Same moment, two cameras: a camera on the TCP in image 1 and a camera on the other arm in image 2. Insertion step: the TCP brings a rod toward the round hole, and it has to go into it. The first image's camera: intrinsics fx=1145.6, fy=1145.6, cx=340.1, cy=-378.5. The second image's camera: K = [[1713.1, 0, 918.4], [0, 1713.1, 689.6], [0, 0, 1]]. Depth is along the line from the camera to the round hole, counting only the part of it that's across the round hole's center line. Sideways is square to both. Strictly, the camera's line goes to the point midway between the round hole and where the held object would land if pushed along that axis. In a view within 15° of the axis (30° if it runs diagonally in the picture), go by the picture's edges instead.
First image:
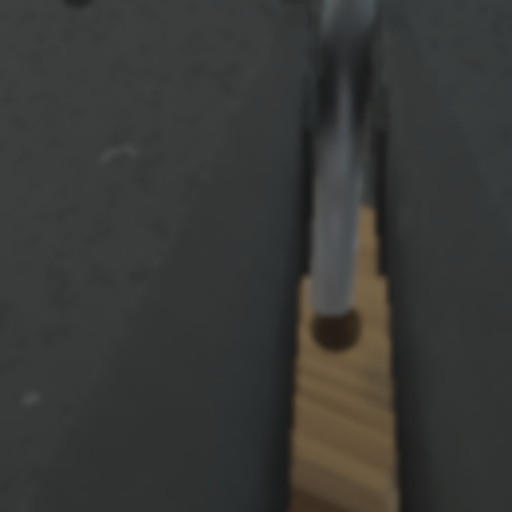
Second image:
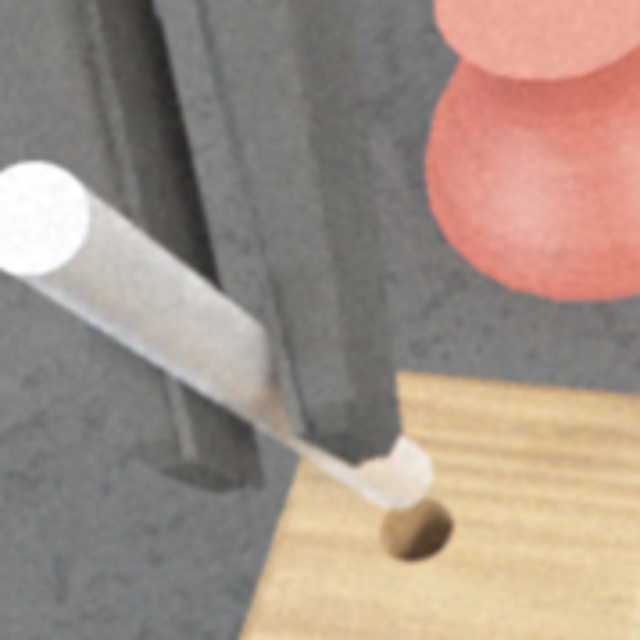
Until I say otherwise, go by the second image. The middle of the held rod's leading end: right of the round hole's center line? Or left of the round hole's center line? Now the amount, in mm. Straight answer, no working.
right, 1 mm
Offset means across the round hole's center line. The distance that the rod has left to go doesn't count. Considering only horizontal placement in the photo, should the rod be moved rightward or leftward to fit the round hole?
It should be moved leftward.
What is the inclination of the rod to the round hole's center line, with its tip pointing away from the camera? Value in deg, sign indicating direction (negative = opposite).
+16
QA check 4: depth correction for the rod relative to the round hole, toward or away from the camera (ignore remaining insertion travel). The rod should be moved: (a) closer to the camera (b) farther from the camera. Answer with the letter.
a
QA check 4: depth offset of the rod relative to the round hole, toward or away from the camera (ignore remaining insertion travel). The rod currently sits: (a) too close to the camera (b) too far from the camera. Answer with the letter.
b
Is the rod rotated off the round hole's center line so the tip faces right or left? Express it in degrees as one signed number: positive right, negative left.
+9
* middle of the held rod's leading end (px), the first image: (330, 298)
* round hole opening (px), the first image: (336, 326)
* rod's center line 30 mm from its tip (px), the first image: (346, 39)
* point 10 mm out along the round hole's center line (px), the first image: (336, 267)
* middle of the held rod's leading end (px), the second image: (398, 475)
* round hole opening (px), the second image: (416, 529)
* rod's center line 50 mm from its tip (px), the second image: (54, 234)
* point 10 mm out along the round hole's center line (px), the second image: (375, 463)
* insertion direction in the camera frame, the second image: [0.04, 0.41, 0.91]
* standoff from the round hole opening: 6 mm
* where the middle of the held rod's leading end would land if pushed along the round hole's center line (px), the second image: (423, 517)
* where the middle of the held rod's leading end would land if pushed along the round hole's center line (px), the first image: (330, 335)
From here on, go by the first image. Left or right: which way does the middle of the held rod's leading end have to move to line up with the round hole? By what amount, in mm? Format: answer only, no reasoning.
right, 1 mm
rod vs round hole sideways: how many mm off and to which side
1 mm, left
